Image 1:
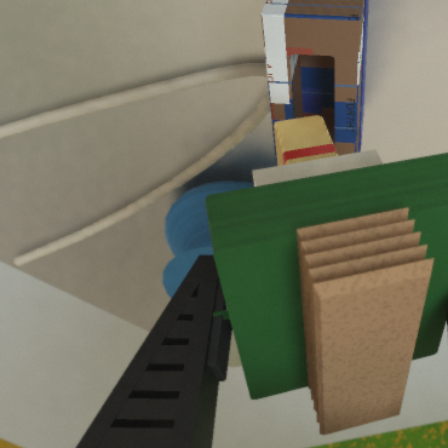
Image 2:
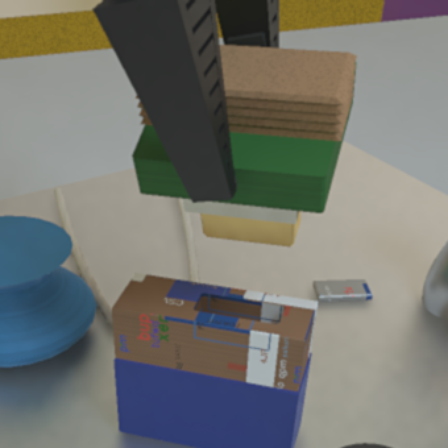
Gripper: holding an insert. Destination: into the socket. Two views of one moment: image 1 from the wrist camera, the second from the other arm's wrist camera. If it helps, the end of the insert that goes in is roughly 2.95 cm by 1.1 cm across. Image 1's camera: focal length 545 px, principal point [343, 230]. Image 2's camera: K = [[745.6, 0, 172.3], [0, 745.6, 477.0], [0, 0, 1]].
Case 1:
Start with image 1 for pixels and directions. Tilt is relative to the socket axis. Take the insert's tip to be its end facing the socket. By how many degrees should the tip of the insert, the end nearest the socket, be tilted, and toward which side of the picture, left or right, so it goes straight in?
20° to the right
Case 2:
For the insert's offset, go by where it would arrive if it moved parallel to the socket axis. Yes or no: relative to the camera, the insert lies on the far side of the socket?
No
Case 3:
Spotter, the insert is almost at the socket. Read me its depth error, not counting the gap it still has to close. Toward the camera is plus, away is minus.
+2.2 mm
